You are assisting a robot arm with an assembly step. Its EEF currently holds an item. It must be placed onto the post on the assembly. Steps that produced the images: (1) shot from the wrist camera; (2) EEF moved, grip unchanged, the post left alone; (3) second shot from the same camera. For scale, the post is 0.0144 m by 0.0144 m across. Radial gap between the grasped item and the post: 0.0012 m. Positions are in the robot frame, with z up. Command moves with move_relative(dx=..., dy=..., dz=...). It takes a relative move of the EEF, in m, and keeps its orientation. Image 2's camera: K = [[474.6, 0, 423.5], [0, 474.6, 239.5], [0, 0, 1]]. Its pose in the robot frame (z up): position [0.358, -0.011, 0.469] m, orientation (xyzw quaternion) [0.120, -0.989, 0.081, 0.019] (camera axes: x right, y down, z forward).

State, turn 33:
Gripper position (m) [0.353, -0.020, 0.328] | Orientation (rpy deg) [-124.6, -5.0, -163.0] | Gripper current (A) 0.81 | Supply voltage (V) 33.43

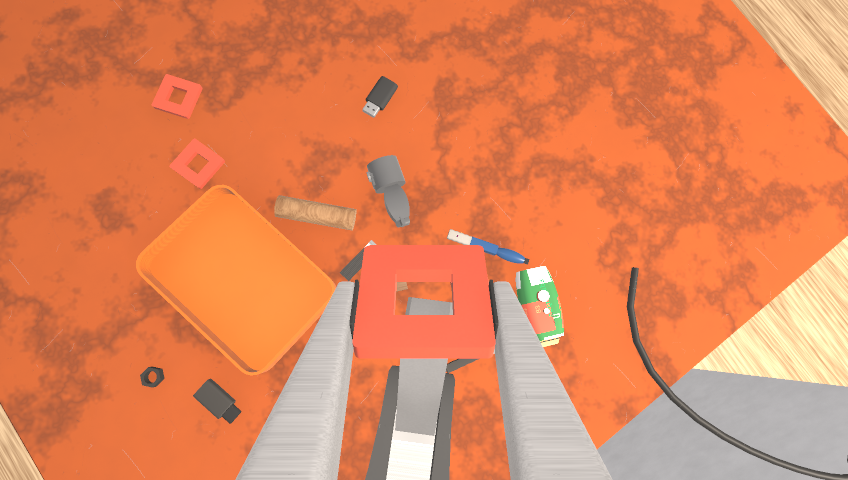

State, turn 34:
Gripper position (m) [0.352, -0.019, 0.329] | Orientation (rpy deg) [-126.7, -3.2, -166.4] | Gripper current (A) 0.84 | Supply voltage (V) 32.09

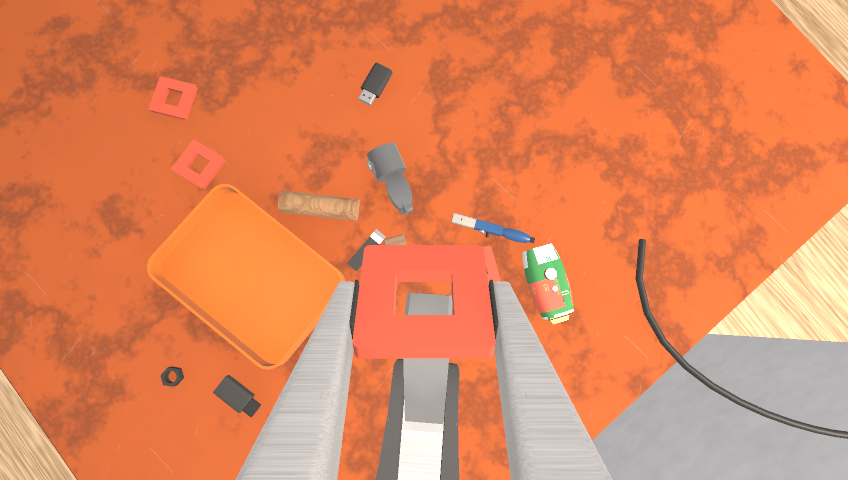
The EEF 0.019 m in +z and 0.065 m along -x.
move_relative(dx=-0.065, dy=0.000, dz=0.019)

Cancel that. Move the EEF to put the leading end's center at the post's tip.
move_relative(dx=-0.002, dy=0.001, dz=-0.005)

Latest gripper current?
0.84 A

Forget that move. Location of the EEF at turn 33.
[0.353, -0.020, 0.328]
